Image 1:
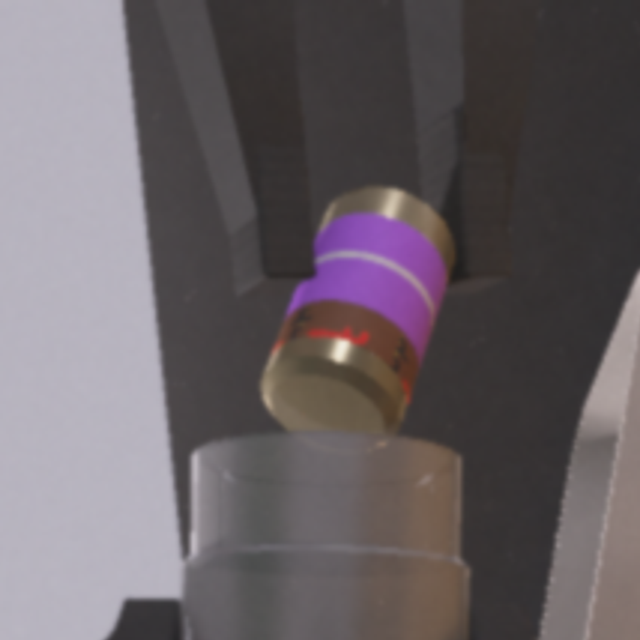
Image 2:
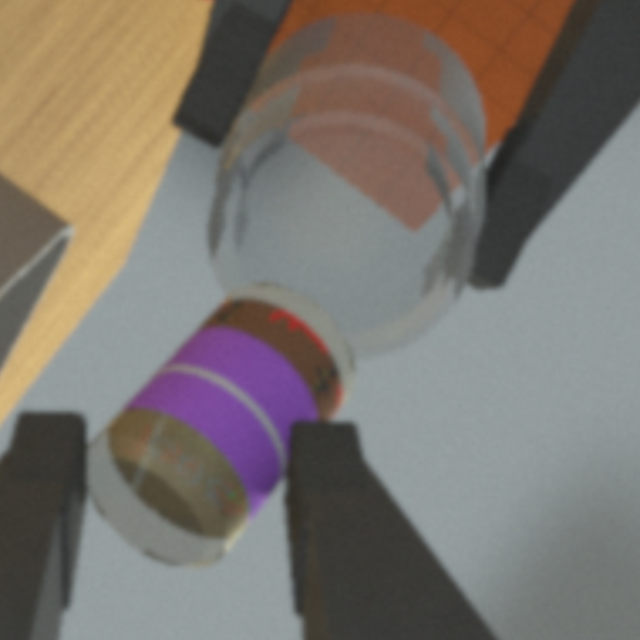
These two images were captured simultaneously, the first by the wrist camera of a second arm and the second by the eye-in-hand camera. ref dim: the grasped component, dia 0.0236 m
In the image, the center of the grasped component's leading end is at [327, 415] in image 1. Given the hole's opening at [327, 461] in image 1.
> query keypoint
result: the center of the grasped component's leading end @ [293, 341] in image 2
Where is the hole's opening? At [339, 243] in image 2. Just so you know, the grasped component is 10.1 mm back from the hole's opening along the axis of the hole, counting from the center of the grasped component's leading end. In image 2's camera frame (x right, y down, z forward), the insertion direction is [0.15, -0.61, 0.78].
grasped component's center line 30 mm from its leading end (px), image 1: [376, 275]
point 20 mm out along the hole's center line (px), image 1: [329, 329]
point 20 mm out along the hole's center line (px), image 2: [326, 305]
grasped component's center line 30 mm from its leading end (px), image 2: [183, 468]
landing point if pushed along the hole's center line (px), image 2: [300, 310]
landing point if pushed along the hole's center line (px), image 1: [325, 477]
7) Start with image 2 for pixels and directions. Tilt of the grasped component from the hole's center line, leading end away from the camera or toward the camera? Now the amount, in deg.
toward, 17°
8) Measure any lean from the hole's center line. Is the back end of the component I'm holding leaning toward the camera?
No.
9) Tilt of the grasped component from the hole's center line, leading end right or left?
right
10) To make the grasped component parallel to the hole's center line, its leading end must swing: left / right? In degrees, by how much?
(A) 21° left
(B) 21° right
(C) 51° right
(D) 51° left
A
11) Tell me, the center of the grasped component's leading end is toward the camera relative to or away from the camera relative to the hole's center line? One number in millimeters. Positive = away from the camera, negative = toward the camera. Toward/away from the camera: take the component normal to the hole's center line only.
12.3
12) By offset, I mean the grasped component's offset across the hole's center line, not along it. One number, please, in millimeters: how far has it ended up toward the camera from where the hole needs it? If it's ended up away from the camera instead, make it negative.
-12.3 mm
